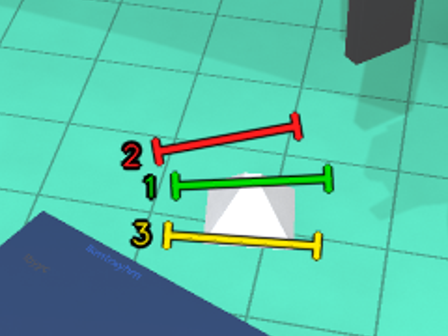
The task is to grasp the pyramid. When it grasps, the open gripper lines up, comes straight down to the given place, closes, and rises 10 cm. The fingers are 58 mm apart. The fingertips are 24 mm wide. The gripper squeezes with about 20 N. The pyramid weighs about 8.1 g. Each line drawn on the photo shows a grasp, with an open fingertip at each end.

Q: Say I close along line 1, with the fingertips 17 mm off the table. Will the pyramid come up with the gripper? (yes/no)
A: no
